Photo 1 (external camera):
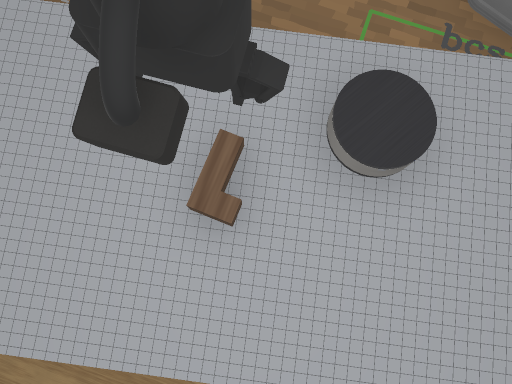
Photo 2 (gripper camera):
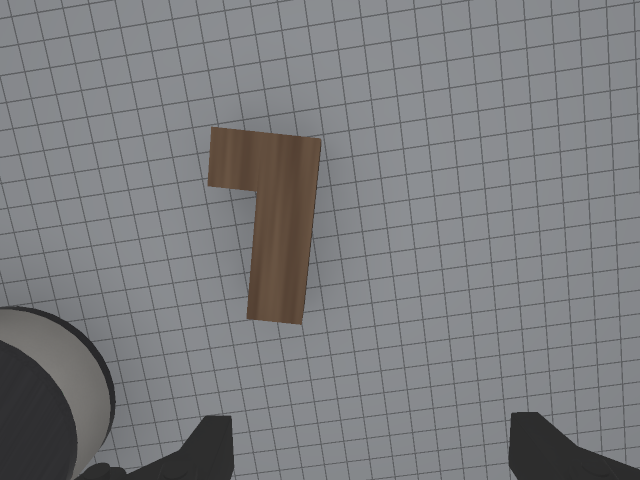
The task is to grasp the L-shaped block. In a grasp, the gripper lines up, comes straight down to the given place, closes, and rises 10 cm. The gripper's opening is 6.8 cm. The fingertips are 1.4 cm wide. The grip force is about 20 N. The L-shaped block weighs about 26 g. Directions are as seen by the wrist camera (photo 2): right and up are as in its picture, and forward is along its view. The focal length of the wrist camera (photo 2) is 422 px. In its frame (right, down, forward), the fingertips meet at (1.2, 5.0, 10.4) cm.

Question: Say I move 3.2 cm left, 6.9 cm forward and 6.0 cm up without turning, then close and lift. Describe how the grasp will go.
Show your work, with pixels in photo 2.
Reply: Open fingertips: (190, 214) and (355, 212)
Their height above the table: 0.6 cm
Way in: clear.
The fingers overlap it by 1.6 cm from their tips.
Width at the pads: 2.5 cm
Once gripped, the pads press on it head-on.
Weight: about 26 g
Center of mass: (276, 214), 0.4 cm horizontally from the middle of where it's gripped
The pads can hold that.
Answer: It's held firmly, and lifts cleanly.

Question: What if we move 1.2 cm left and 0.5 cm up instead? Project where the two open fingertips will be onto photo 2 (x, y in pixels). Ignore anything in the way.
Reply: (183, 420) and (459, 417)

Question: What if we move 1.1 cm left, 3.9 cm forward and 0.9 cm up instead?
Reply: (224, 361) and (425, 359)
